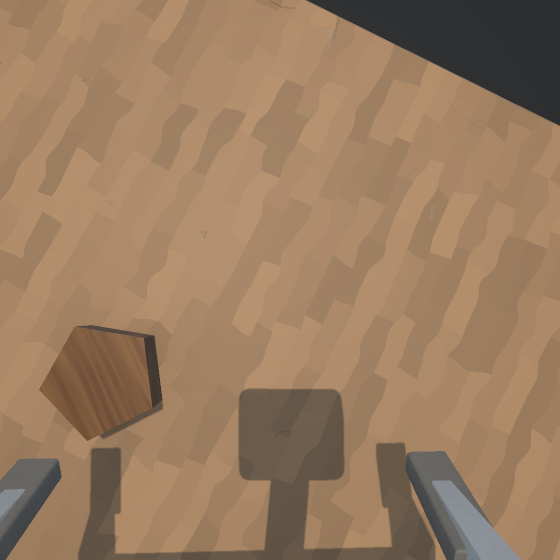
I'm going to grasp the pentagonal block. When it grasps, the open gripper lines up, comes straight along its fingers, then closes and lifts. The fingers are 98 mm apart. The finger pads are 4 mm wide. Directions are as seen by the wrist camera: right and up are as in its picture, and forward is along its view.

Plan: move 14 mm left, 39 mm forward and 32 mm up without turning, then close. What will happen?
A finger hits the pentagonal block on the way in.

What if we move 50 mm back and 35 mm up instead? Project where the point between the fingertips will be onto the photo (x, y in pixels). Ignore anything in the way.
(198, 390)
